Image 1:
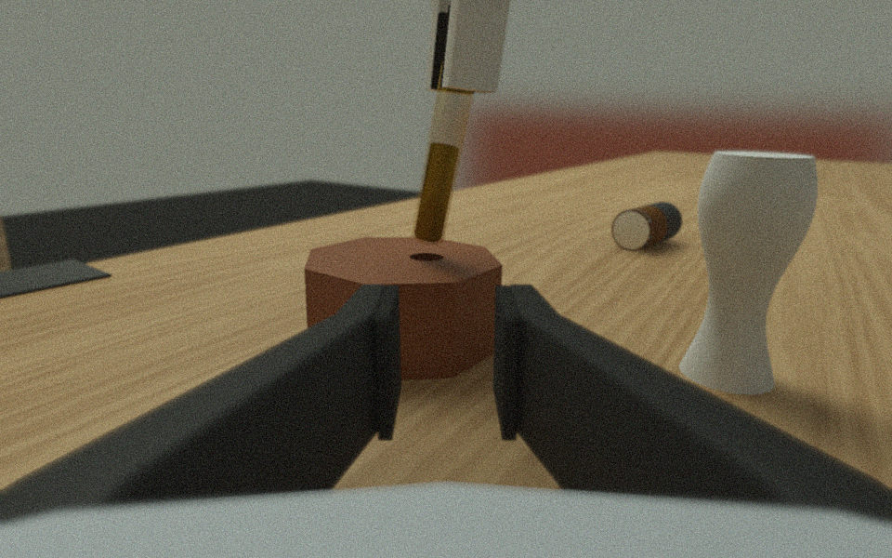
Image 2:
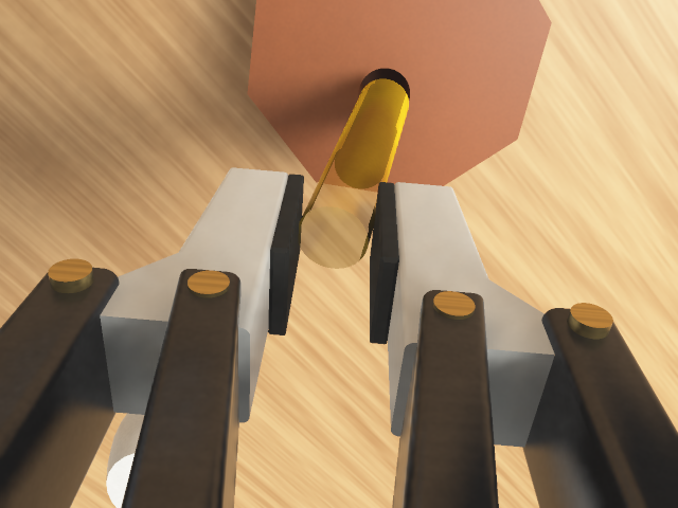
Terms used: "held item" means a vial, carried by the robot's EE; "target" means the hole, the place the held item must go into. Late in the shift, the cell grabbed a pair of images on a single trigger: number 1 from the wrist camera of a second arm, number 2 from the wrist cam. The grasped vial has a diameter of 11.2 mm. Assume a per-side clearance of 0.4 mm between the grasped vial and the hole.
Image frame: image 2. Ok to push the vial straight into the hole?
Not yet. Tilt the vial's tail end 9° right and 7° up in the image, pivoting on its tip. Then slide it straight in.

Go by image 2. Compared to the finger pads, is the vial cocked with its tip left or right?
right
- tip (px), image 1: (427, 239)
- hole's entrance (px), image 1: (426, 256)
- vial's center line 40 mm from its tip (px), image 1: (449, 123)
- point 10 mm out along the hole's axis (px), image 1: (426, 228)
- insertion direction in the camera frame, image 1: [-0.02, 0.96, 0.27]
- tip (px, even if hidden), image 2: (384, 101)
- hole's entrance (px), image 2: (384, 94)
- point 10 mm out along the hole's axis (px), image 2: (385, 105)
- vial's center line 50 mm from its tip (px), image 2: (341, 212)
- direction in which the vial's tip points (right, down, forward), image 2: [0.19, -0.55, 0.81]
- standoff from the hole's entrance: 6 mm
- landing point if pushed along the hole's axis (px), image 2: (383, 95)
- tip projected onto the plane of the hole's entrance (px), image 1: (426, 257)

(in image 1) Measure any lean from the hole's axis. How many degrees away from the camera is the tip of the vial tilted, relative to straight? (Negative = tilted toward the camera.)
7°
